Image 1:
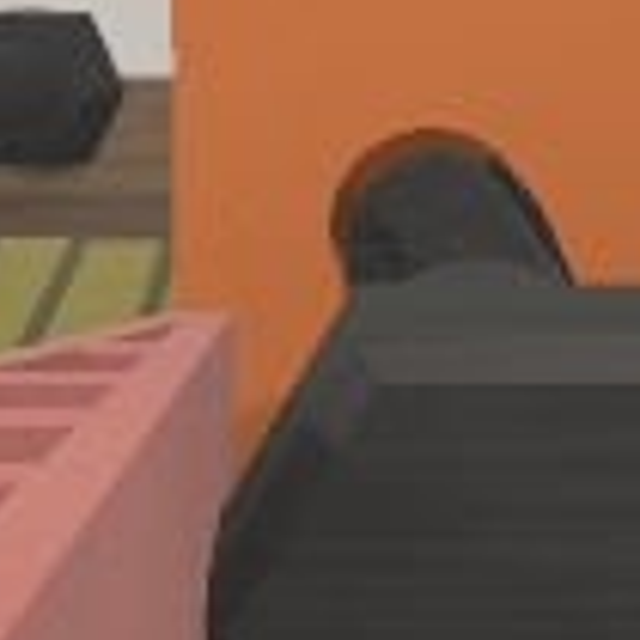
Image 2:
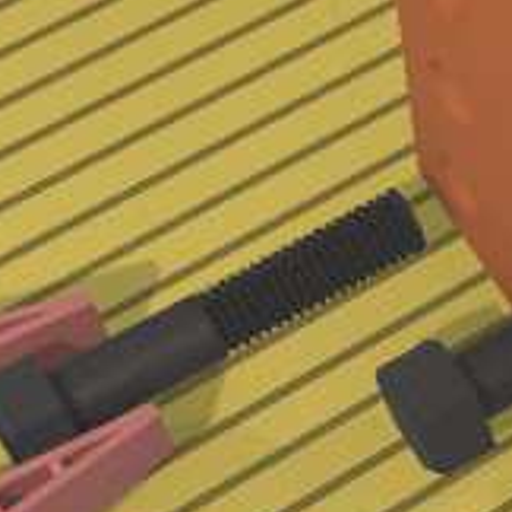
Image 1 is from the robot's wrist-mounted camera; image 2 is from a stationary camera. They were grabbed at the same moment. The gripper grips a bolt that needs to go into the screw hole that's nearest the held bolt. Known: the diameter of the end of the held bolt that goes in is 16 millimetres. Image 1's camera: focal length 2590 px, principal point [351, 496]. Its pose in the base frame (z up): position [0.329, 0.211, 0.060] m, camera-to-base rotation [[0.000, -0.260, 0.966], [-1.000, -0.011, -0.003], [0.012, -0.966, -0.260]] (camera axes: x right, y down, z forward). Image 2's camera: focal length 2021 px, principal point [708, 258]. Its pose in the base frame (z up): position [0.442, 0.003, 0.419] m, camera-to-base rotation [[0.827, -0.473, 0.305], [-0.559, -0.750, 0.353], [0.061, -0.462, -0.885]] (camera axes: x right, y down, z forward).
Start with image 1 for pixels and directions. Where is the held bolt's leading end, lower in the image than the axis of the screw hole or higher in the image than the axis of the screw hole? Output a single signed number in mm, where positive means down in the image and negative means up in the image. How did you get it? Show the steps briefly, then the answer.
Tip at [447, 249], screw hole at [430, 229]
Gap along the axis ≈ 13.3 mm
Pushed straight in, it lands at [441, 222]
Its miss has a component of 7.1 px up in the image
Scale that way ≈ 12.14 px/mm
Offset = 7.1 / 12.14 = 0.6 mm
=> -0.6
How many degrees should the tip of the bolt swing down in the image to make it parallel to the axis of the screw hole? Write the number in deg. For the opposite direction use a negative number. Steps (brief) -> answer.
Tip at [447, 249]
50 mm back along its center line: [477, 393]
If it were straight, that would be at [477, 393]
The difference has a component of 0.0 px up in the image
At about 16.78 px/mm, that's 0.0 / 16.78 = 0.0 mm
Its tail end leans asin(0.0 / 50) = 0° that way
=> 0
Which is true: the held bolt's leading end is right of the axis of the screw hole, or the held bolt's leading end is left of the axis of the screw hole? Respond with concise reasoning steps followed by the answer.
Tip at [447, 249], screw hole at [430, 229]
Gap along the axis ≈ 13.3 mm
Pushed straight in, it lands at [441, 222]
Its miss has a component of 10.9 px right
Scale that way ≈ 12.23 px/mm
Offset = 10.9 / 12.23 = 0.9 mm
=> right
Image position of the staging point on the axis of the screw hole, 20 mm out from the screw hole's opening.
[438, 272]
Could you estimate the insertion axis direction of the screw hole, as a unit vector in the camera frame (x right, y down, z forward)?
[0.00, -0.26, 0.97]
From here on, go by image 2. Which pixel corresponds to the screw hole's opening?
[459, 188]
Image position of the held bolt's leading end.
[409, 218]
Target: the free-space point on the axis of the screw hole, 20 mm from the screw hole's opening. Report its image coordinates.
[380, 231]
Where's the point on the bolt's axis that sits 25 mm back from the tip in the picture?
[308, 272]
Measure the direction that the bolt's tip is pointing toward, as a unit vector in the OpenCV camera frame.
[0.83, -0.47, 0.30]
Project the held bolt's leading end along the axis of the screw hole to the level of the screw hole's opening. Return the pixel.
[461, 190]
